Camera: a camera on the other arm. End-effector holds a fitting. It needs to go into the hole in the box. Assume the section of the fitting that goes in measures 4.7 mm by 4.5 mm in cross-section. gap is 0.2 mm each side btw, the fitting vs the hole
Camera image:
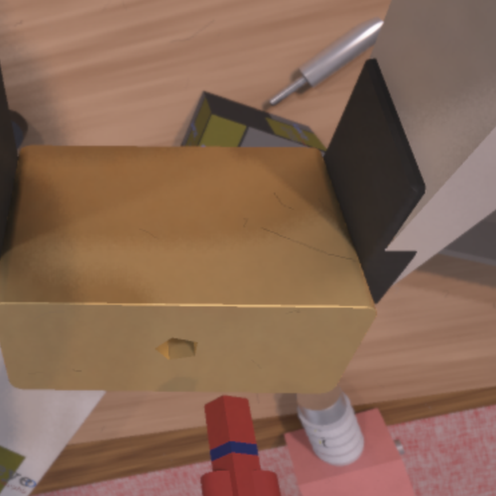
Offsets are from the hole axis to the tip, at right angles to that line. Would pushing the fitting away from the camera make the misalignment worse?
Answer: No
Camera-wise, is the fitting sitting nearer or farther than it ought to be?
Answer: nearer
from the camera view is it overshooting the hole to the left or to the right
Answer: to the right
